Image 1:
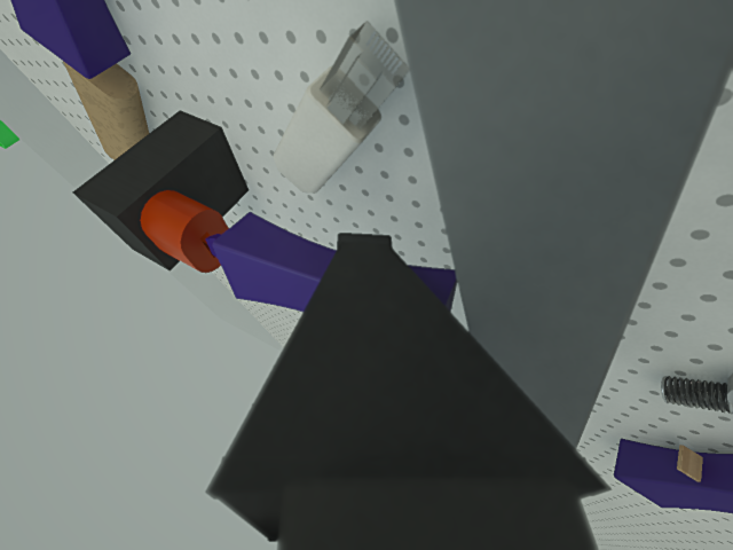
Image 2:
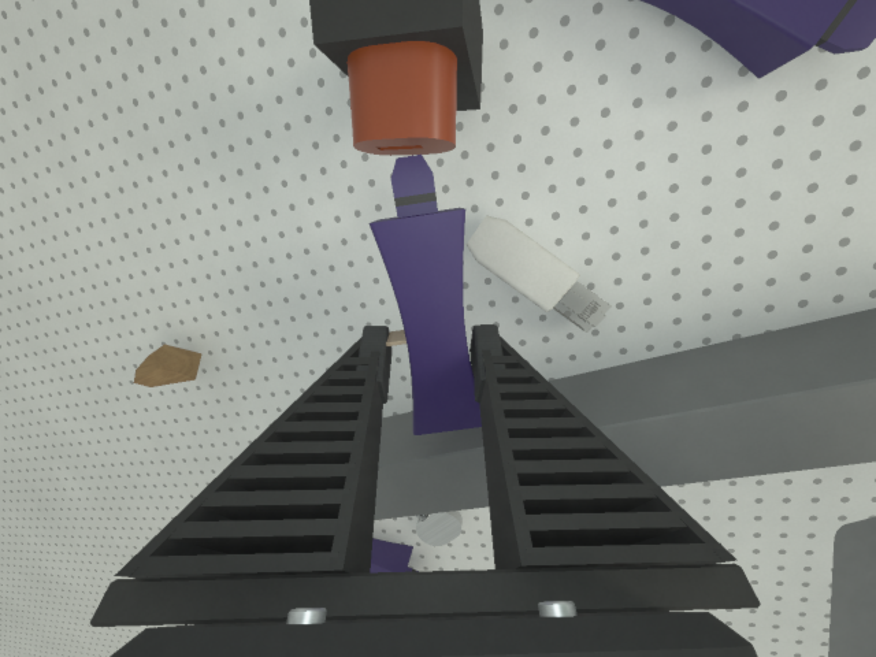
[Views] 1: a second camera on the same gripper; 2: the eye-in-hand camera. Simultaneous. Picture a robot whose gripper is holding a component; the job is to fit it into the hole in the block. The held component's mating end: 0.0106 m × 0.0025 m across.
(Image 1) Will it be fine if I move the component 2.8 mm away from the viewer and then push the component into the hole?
No. Swing the component's tail end 8 degrees toward the bottom of the picture and 5 degrees away from the viewer, pivoting on its tip. Twist it 13 degrees anticlockwise, as seen from its tail end. Then make that move, and slide it straight in.
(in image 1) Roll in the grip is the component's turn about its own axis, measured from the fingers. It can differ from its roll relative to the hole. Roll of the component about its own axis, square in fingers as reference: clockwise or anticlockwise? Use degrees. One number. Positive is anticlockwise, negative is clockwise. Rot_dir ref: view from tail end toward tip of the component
0
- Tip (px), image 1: (210, 245)
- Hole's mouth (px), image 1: (210, 245)
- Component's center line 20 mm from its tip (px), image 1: (260, 261)
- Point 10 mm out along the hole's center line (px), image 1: (233, 257)
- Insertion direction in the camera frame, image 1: [-0.87, -0.42, 0.26]
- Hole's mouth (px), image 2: (399, 147)
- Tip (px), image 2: (409, 156)
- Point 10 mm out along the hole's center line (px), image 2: (401, 191)
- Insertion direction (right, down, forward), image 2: [0.00, -0.95, -0.31]
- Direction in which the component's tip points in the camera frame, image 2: [-0.14, -0.92, -0.38]
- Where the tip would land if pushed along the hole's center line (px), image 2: (408, 146)
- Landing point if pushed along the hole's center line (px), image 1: (205, 242)
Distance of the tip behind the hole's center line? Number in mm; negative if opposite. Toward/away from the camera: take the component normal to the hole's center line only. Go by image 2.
-1.7
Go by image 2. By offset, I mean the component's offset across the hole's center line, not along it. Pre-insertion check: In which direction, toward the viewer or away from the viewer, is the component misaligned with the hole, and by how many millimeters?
Toward the viewer, 1.7 mm
